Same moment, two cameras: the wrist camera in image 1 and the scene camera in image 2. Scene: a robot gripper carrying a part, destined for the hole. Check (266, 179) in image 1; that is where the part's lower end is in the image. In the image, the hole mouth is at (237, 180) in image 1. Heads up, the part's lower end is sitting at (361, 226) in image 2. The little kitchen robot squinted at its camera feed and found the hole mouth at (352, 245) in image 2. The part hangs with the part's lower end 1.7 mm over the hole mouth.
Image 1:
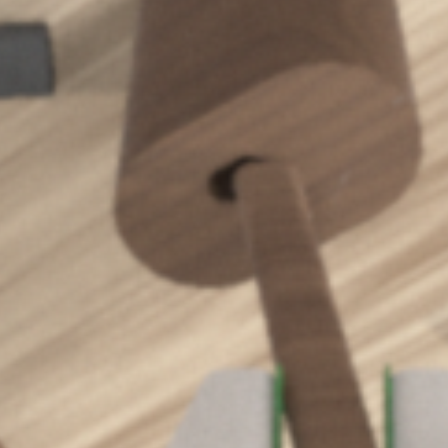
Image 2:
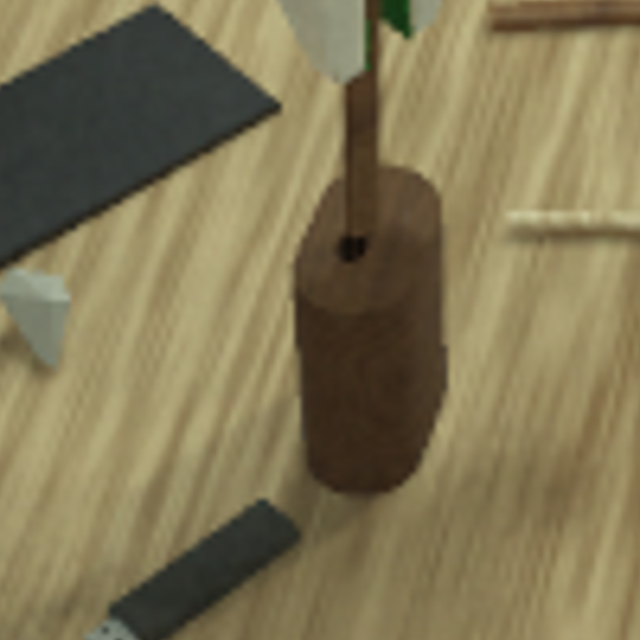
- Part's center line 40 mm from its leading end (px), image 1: (317, 381)
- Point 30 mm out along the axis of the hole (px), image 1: (236, 340)
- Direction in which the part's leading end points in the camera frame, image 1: [-0.16, -0.48, 0.86]
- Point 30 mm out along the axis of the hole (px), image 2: (346, 125)
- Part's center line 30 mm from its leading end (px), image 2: (362, 93)
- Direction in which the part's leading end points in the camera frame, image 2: [-0.03, 0.85, 0.53]
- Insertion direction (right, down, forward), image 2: [0.01, 0.77, 0.63]
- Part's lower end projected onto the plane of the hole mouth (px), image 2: (362, 233)
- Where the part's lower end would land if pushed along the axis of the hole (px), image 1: (266, 171)
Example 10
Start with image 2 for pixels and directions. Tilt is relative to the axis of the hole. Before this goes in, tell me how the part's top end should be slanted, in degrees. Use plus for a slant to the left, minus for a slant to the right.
+2.4°
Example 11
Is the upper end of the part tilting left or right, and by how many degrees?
Right, 2.4 degrees
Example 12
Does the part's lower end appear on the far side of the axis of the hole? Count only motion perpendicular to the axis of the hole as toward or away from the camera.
Yes
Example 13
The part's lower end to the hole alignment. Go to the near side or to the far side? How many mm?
Near side, 3.2 mm
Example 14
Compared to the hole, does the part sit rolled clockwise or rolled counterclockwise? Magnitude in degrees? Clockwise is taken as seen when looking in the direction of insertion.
Clockwise, 31.3 degrees
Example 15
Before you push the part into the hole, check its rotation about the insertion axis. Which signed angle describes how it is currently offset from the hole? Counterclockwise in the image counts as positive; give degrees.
-31.3°
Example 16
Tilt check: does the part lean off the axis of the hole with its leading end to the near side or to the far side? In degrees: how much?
Near side, 7.1 degrees
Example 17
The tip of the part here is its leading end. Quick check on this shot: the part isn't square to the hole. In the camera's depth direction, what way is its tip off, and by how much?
Toward the camera, 7.1°
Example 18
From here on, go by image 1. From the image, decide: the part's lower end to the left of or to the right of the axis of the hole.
Right
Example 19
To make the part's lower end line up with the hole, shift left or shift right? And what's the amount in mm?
Left, 3.5 mm
